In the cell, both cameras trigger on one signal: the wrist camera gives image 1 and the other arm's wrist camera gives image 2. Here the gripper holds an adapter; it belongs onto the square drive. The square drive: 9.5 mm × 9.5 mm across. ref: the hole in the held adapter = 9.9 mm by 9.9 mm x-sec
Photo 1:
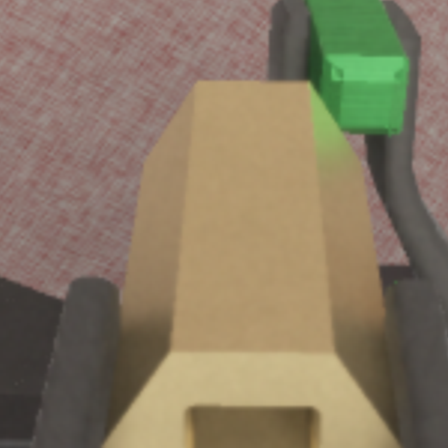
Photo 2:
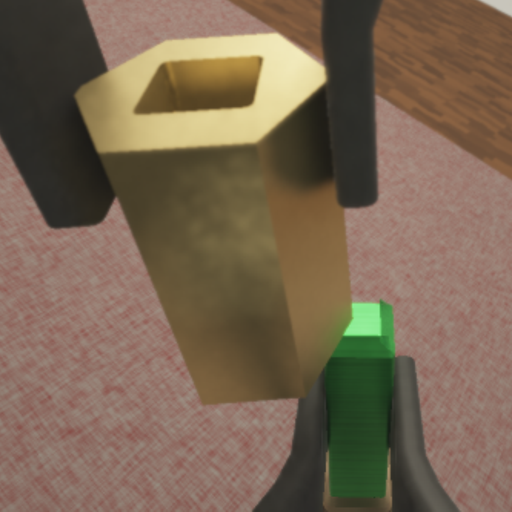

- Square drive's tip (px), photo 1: [366, 104]
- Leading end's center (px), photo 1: [252, 160]
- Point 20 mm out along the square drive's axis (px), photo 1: [402, 213]
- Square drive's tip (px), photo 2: [360, 318]
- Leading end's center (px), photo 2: [263, 326]
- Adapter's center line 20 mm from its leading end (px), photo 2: [234, 209]
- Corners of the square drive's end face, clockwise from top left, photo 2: [333, 297], [387, 298], [389, 342], [330, 341]
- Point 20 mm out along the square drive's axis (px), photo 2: [362, 202]
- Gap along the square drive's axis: 3.9 mm
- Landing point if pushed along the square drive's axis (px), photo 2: [265, 347]
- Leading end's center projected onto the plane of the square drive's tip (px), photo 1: [250, 141]
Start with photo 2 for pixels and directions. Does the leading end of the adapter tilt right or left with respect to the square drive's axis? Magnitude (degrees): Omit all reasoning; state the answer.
4 degrees right
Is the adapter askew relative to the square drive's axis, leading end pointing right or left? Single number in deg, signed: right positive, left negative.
4
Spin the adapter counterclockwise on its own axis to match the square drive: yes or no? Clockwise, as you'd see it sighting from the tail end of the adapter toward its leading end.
No
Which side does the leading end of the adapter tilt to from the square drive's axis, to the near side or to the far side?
Far side
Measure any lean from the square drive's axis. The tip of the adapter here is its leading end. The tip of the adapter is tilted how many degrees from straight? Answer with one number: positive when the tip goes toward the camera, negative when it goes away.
-5°
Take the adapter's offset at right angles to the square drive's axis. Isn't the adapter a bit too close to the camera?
Yes
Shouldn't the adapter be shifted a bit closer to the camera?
No
